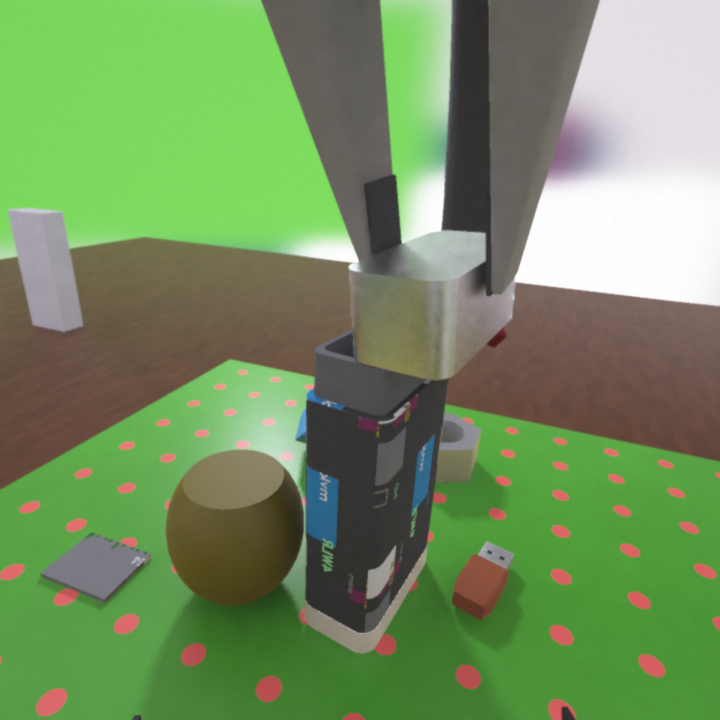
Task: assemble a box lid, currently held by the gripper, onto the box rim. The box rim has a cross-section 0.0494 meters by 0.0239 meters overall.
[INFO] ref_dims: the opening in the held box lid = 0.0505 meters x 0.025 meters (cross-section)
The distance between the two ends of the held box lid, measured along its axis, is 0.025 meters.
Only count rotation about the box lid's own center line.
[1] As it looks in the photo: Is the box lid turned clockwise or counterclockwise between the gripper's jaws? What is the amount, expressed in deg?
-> clockwise, 4°
